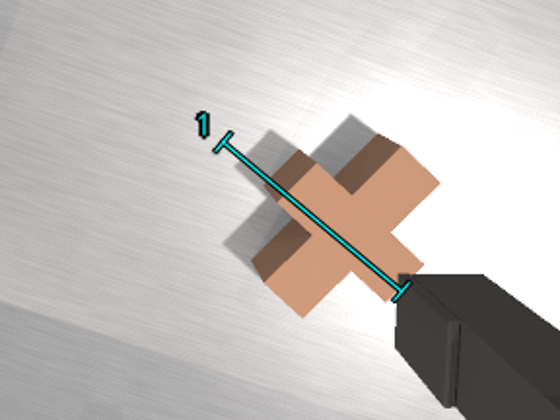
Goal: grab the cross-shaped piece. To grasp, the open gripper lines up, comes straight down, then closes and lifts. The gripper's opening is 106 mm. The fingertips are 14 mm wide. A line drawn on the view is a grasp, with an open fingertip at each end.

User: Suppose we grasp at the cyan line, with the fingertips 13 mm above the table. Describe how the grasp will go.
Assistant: It's held firmly, and lifts cleanly.
